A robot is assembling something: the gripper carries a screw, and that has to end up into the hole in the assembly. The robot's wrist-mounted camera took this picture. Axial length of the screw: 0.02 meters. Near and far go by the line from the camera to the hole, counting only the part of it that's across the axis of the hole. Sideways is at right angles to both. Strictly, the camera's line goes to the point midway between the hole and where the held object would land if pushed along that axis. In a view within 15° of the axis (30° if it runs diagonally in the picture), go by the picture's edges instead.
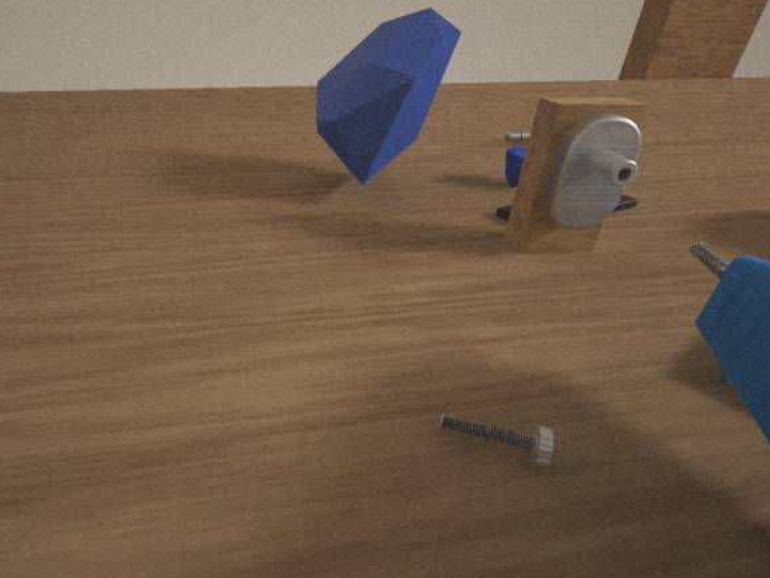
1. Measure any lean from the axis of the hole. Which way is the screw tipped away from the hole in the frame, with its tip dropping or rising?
rising
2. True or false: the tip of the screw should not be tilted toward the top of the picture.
True
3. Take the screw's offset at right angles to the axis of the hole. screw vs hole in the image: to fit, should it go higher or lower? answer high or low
high
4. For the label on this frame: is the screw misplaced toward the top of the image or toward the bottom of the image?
Bottom
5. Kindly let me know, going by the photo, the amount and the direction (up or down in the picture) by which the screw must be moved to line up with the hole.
Up, 6.6 mm
